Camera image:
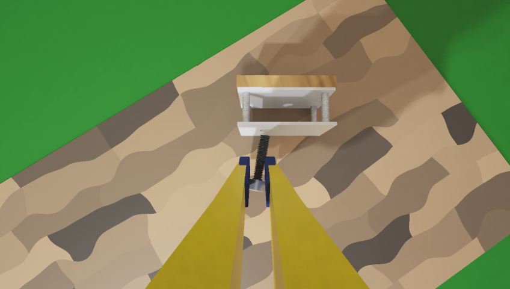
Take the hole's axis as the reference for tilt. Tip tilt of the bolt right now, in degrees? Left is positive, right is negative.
-10°
